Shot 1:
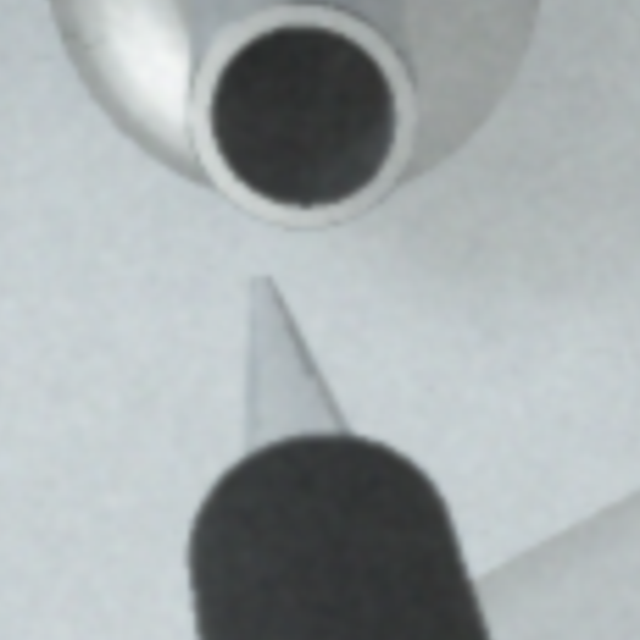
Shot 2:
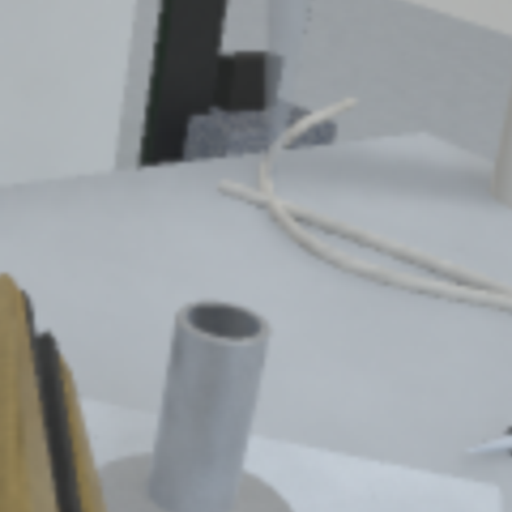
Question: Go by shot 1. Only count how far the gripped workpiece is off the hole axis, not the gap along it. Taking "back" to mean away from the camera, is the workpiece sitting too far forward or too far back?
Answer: too far back
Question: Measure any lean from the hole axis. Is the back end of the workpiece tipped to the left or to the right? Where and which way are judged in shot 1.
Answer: right
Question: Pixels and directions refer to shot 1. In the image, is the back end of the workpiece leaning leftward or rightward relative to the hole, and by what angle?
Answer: Rightward, 5°
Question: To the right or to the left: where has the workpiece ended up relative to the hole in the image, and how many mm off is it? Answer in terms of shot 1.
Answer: To the left, 3 mm
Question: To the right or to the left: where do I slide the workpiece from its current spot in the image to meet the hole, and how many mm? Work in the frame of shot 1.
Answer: To the right, 3 mm
